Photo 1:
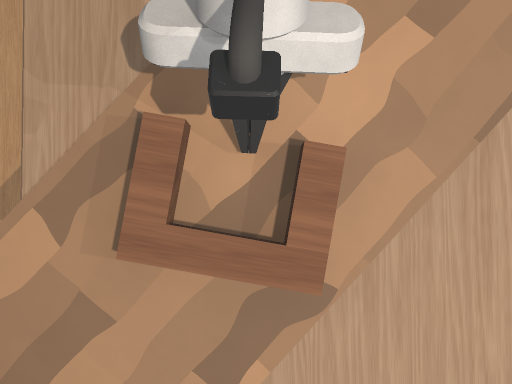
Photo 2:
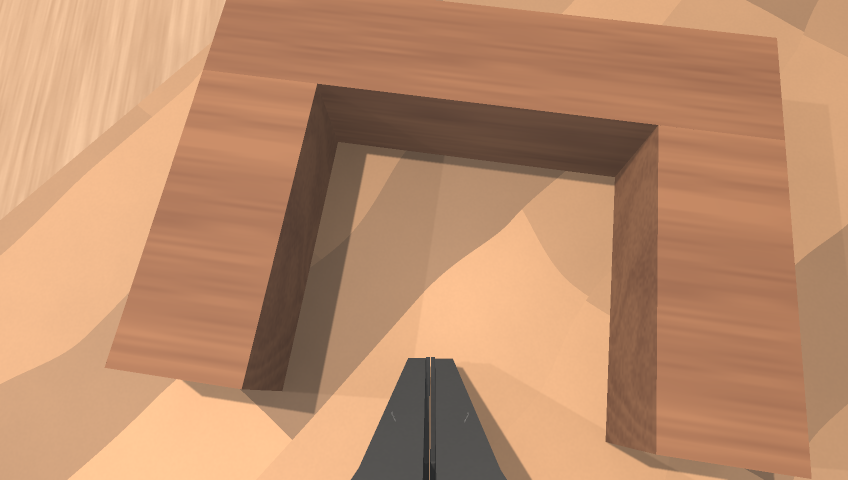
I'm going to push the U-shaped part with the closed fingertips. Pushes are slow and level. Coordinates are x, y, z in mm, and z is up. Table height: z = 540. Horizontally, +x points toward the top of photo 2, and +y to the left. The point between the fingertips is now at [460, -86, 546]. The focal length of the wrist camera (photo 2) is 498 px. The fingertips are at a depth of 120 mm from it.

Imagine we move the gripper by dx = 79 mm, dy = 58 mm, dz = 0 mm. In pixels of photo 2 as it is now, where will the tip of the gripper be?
[230, 87]

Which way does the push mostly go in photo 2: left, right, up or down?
up

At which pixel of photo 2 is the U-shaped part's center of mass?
[474, 172]

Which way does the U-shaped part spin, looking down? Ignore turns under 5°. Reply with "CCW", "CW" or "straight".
CW

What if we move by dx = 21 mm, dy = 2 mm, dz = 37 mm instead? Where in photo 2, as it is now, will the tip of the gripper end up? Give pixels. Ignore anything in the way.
[420, 238]

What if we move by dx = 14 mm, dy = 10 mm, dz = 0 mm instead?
[388, 307]
